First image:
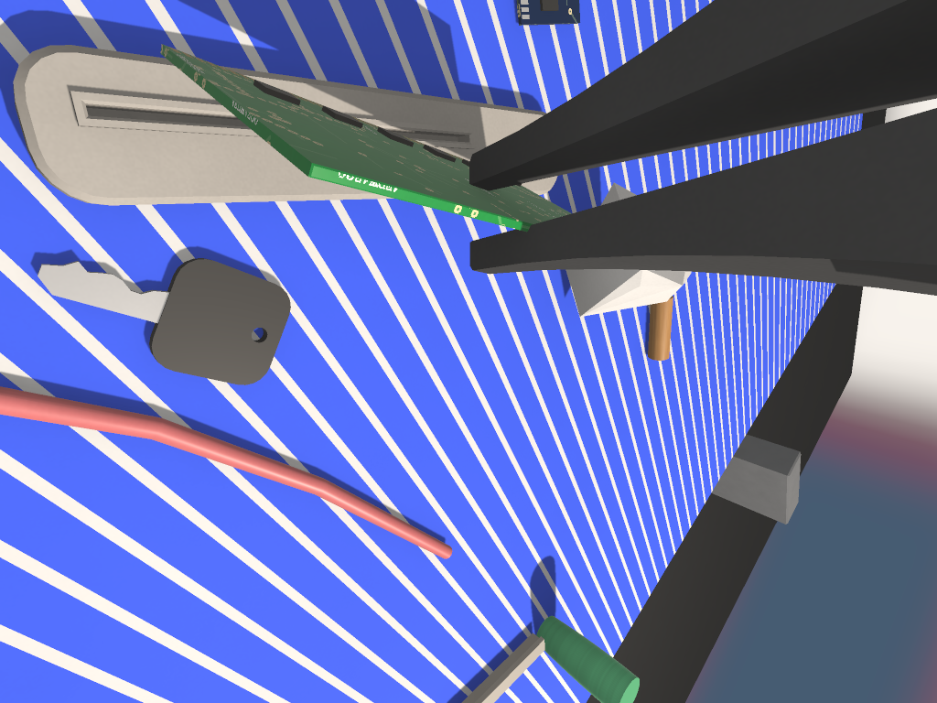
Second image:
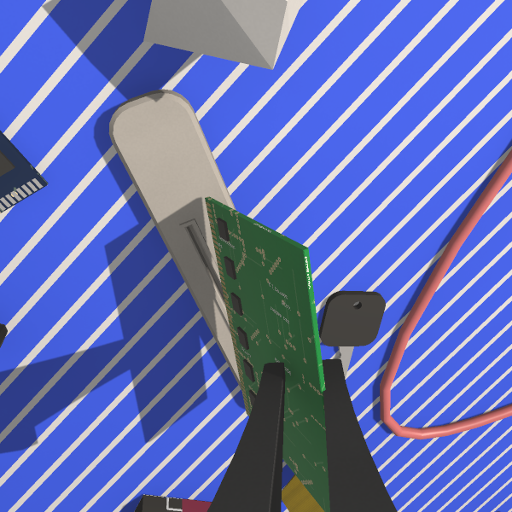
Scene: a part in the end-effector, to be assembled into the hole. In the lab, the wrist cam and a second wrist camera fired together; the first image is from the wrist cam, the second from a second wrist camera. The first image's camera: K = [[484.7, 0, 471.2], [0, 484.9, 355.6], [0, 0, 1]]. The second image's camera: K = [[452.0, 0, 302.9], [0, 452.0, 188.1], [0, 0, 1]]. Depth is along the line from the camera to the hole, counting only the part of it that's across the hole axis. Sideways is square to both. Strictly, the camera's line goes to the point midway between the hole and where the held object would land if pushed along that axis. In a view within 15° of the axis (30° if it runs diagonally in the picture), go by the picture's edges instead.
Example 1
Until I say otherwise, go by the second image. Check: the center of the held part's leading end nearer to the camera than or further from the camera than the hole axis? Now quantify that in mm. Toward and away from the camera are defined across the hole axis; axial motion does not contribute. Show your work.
The second image: leading end at (228, 313), hole at (236, 324)
The first image: leading end at (376, 129), hole at (327, 127)
Let g be the gap along the axis, d the offset away from the second image's camera, and s the offset to the right in the second image
s ≈ -2.1 mm
In the second image it looks -4.3 mm out along the axis: 0.62 g + 0.78 d + 0.01 s = -4.3
In the first image it looks 11.5 mm out along the axis: 0.46 g - 0.79 d - 0.41 s = 11.5
Solving: g = 5.8 mm, d = -10.1 mm
So: 10.1 mm nearer
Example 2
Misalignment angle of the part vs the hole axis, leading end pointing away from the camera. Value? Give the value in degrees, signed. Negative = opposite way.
5
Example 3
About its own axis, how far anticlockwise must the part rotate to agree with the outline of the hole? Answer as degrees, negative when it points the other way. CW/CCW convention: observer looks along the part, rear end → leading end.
13
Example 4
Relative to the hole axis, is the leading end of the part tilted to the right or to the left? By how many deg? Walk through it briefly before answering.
Leading end at (228, 313)
50 mm back along its center line: (306, 386)
If it were straight, that would be at (246, 425)
The difference has a component of 65.8 px to the right
At about 3.6 px/mm, that's 65.8 / 3.6 = 18.3 mm
Its rear end leans asin(18.3 / 50) = 21° that way, so its leading end points to the left
So: 21 deg left
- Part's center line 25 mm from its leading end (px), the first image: (435, 165)
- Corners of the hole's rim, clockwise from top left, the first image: (98, 104), (465, 134), (466, 141), (101, 116)
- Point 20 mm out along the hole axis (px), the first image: (369, 118)
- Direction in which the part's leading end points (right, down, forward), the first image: [-0.63, -0.57, 0.53]
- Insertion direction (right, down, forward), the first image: [-0.67, -0.23, 0.71]
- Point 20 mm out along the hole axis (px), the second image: (242, 359)
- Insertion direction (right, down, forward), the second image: [-0.24, -0.36, 0.90]
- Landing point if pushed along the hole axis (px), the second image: (227, 304)
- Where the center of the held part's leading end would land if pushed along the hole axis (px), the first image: (364, 131)
